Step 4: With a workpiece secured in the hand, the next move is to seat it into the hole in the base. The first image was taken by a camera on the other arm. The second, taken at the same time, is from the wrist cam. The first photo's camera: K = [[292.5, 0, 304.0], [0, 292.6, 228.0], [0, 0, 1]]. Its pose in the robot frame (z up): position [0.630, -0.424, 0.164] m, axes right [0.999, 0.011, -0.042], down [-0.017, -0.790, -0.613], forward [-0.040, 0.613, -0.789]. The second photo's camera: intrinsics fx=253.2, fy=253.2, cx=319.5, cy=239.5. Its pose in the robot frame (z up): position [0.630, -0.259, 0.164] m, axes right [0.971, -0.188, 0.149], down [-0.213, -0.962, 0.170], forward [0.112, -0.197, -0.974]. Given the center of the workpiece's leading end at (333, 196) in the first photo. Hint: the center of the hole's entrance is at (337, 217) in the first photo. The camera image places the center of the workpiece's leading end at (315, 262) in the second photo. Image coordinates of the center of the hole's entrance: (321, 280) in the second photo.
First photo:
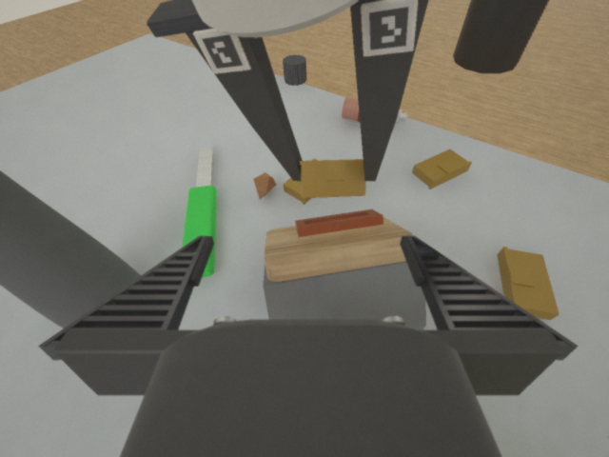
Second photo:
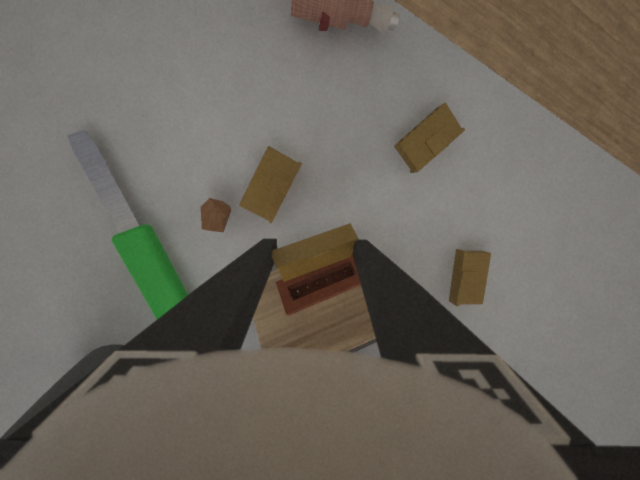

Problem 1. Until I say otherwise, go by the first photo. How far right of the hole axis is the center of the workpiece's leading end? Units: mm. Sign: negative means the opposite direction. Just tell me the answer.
-0.9
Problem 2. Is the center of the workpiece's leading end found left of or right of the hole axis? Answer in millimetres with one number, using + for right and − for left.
-0.9
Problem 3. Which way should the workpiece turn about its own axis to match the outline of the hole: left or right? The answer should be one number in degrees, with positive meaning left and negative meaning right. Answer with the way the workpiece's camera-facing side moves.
0
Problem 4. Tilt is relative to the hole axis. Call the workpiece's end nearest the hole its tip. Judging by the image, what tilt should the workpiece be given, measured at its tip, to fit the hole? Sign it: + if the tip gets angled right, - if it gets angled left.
6°
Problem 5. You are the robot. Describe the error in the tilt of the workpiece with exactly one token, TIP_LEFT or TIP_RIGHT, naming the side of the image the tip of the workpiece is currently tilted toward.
TIP_LEFT
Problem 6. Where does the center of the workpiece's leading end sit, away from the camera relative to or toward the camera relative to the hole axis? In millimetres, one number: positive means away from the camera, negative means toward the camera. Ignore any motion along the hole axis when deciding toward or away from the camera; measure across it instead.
7.0
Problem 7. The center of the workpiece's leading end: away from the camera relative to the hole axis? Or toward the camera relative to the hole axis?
Away
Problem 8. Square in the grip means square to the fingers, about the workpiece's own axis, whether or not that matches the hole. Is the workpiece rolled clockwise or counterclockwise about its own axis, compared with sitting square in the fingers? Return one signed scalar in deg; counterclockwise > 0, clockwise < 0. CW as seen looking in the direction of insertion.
22
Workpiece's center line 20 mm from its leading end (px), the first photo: (333, 163)
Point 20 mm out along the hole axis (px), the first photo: (333, 185)
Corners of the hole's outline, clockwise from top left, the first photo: (304, 221), (366, 211), (370, 214), (305, 224)
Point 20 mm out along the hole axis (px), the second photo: (318, 269)
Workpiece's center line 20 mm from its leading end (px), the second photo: (314, 246)
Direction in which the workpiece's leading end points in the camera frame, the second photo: [0.00, 0.45, 0.89]
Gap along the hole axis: 12.4 mm
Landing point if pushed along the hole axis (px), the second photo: (317, 269)
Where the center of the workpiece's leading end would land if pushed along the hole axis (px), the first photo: (335, 215)
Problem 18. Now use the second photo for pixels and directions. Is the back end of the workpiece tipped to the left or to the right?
right
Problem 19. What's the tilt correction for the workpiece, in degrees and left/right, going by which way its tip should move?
6° right
